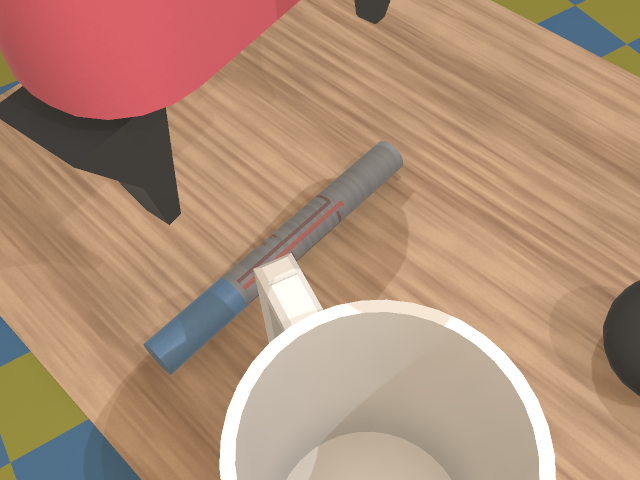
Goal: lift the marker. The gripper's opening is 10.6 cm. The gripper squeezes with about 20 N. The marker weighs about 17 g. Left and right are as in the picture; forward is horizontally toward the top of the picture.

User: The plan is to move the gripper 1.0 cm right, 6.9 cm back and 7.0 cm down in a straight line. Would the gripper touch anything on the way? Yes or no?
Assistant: Yes
